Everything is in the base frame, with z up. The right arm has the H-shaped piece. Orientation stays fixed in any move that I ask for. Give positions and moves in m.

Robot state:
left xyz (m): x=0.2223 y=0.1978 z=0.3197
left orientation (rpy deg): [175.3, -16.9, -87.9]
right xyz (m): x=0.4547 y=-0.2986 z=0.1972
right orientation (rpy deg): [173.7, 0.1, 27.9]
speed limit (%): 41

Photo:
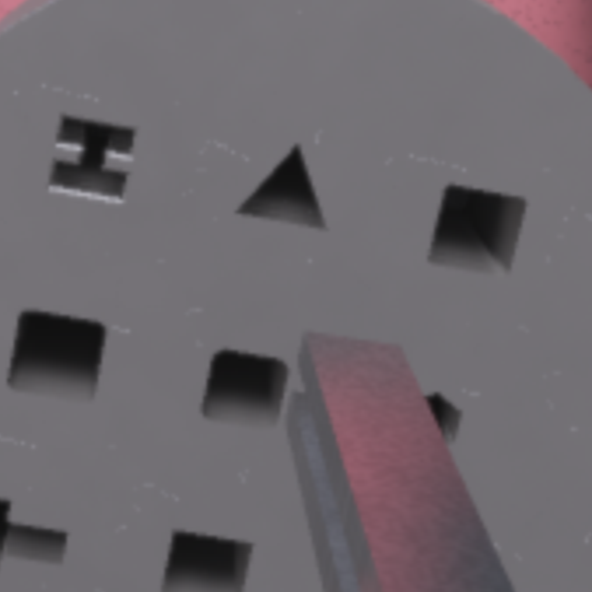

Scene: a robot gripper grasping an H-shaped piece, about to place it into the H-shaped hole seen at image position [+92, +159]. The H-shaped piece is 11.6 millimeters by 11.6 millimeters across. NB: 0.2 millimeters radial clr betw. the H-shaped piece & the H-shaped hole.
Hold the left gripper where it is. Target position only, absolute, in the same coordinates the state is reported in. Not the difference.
x=0.2223 y=0.1978 z=0.3197
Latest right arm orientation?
[173.7, 0.1, 27.9]
